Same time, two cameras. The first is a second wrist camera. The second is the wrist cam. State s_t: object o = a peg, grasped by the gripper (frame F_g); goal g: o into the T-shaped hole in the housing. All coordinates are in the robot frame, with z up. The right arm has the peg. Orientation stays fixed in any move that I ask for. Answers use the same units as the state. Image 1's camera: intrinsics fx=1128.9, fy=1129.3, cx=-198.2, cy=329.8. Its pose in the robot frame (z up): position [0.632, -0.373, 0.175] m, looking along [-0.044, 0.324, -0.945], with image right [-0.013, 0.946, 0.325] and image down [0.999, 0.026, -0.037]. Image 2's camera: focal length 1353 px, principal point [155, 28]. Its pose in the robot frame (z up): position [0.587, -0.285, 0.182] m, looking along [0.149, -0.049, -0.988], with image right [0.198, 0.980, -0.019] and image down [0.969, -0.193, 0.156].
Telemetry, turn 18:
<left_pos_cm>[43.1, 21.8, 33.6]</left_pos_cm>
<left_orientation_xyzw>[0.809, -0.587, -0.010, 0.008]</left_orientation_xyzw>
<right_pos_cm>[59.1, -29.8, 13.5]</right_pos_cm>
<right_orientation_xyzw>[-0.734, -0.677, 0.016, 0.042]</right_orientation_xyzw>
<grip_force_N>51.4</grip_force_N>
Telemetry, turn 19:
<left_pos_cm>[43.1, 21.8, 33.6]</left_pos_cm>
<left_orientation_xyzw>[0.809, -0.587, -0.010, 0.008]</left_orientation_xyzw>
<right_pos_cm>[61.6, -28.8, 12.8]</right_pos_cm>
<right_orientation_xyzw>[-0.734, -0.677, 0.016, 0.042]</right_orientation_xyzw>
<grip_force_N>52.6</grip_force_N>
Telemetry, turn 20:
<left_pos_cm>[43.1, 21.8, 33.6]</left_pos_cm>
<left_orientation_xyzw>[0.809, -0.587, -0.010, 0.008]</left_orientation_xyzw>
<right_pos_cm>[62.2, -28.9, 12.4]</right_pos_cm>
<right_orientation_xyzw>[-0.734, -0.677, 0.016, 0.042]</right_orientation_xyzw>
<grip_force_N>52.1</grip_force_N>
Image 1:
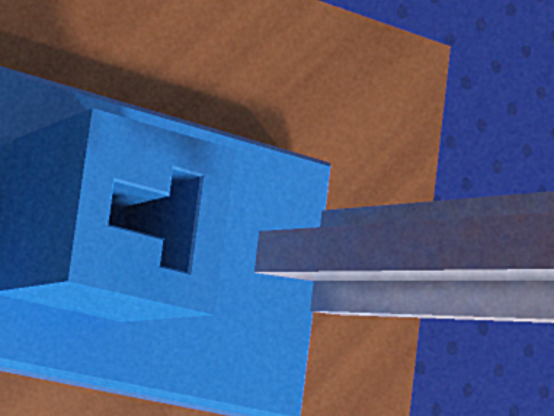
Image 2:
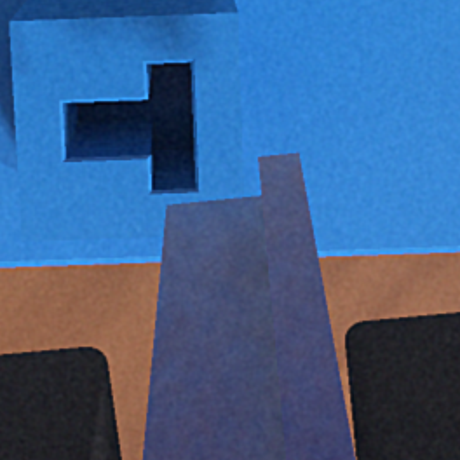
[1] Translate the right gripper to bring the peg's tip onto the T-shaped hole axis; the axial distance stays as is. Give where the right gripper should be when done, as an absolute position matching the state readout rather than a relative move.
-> [61.6, -29.7, 12.4]

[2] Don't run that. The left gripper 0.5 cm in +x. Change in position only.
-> [0.5, 0.0, 0.0]

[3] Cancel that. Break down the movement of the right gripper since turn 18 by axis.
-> [3.1, 0.9, -1.1]
